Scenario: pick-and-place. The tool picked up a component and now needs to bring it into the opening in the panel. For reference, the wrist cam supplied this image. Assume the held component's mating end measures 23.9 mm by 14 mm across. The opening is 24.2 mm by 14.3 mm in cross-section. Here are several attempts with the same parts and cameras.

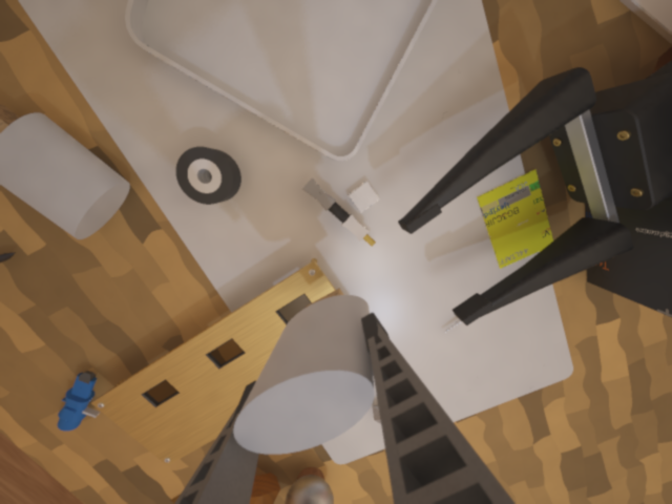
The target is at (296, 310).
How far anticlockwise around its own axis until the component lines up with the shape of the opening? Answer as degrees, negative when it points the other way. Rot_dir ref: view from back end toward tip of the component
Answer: 1.2
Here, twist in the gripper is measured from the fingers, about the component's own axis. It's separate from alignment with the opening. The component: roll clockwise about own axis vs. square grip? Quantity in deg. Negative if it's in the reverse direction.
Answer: 1.4
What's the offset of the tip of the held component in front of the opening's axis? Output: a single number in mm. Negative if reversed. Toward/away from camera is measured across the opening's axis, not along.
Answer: 20.3
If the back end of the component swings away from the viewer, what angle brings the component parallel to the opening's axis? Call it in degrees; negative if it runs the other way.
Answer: 0.4
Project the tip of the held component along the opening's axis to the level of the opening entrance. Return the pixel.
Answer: (329, 289)
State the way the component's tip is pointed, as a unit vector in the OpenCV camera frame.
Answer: [0.07, -0.27, 0.96]

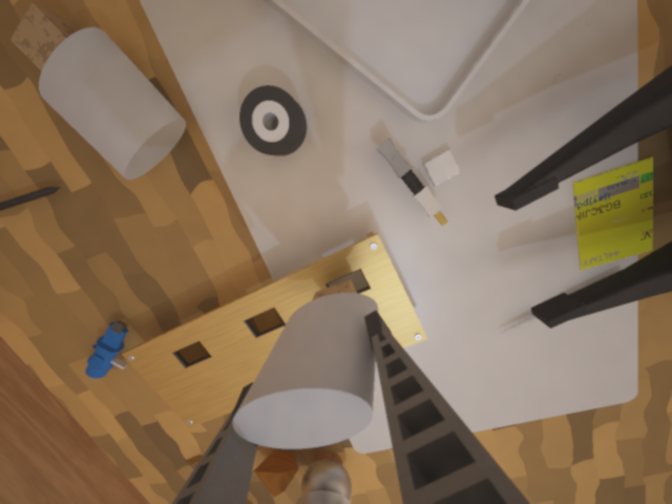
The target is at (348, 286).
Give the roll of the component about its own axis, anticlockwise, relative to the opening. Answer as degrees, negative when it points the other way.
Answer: -1.2
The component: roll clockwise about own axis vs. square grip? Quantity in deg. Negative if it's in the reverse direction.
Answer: 7.1
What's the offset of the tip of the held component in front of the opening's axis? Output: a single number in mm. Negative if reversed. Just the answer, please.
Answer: 0.0
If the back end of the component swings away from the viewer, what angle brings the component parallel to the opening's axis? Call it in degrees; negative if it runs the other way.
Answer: -4.1
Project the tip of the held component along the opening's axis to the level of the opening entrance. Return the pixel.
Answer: (339, 285)
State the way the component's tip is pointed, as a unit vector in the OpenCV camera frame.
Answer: [0.16, -0.39, 0.91]

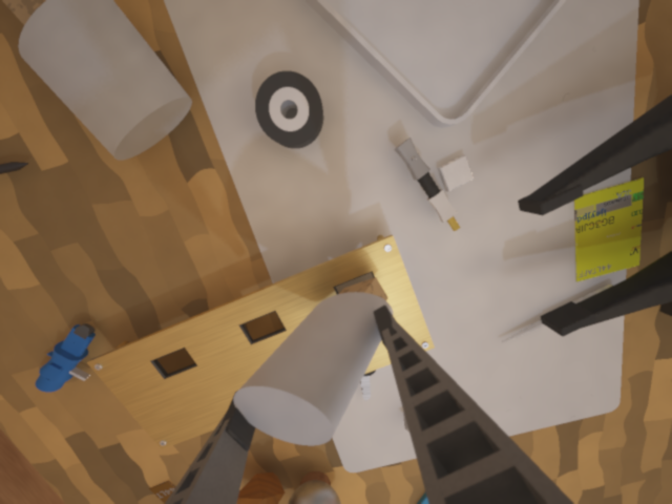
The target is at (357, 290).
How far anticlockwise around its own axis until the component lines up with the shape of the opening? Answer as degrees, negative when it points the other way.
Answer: -9.9
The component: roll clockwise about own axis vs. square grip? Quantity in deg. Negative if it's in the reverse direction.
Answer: 2.1
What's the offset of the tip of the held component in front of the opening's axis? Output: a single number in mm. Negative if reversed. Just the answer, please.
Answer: 1.6
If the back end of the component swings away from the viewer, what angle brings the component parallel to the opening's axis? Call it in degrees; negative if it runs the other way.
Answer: -3.8
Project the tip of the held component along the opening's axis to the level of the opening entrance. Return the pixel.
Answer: (364, 285)
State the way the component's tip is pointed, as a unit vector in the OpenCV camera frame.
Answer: [0.46, -0.43, 0.78]

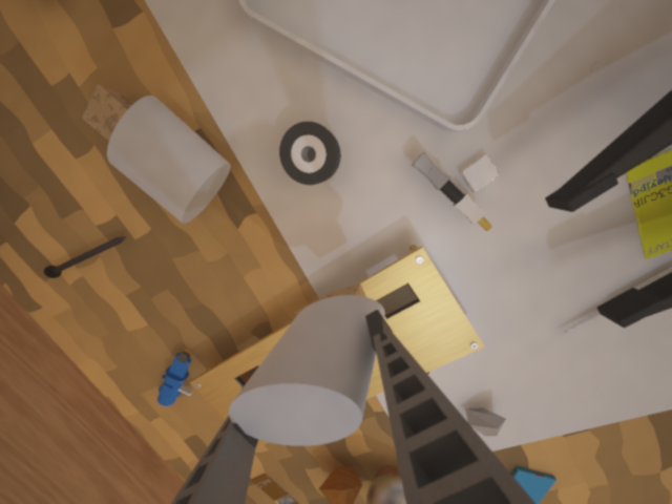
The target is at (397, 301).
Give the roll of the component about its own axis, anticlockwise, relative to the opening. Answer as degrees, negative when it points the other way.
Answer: -10.0
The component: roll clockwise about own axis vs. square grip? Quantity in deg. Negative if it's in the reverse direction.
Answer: 9.1
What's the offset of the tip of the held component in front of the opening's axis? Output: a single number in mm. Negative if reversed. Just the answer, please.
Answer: 11.1
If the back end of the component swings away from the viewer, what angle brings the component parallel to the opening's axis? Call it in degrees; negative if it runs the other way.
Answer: -1.8
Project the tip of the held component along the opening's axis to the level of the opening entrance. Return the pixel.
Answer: (349, 287)
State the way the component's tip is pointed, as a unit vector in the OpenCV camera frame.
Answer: [0.27, -0.35, 0.90]
